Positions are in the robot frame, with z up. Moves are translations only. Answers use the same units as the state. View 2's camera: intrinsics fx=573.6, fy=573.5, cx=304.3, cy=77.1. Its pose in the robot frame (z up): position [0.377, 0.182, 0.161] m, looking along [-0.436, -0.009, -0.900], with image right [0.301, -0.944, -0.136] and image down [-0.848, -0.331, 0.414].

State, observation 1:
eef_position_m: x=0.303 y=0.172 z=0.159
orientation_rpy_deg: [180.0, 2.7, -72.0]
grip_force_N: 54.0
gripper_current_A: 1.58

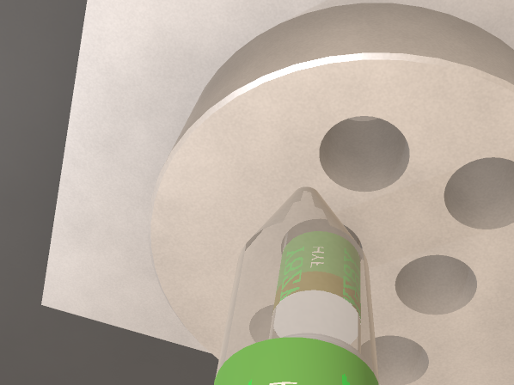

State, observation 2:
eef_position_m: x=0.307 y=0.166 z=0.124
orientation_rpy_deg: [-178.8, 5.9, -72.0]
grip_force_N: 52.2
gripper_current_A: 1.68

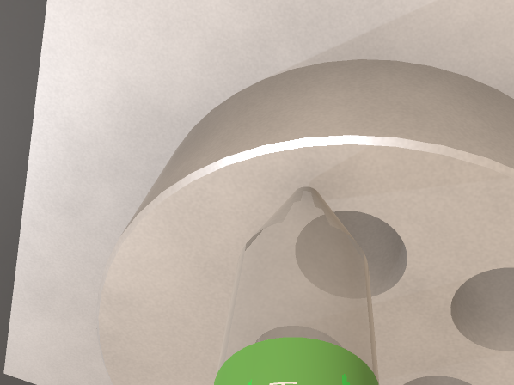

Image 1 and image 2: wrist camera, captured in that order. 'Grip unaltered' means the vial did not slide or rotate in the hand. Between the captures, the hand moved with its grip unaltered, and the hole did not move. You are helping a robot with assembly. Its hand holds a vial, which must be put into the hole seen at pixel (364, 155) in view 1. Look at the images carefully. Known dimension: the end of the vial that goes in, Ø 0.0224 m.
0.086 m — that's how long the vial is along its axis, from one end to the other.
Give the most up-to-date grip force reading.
52.2 N
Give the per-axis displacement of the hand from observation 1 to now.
x=0.004 y=-0.006 z=-0.035
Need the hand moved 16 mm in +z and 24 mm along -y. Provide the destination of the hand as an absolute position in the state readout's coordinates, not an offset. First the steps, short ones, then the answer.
Now at x=0.307 y=0.166 z=0.124
Move by x=0.000 y=-0.024 z=0.016
x: 0.307 + 0.000 = 0.307
y: 0.166 - 0.024 = 0.142
z: 0.124 + 0.016 = 0.140
=> x=0.307 y=0.142 z=0.140
